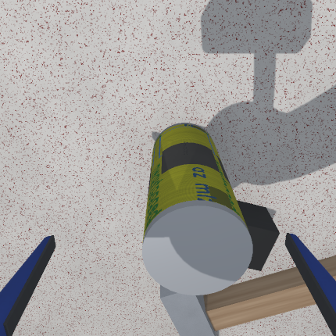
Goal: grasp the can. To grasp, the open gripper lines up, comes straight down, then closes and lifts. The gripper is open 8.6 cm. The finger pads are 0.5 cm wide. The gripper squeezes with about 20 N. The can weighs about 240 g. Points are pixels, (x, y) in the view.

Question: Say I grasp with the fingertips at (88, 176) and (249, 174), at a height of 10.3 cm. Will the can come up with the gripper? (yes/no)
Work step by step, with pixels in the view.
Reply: Way in: clear.
The fingers overlap it by 3.1 cm from their tips.
They only catch its edge, so the first finger pushes it aside.
Answer: no
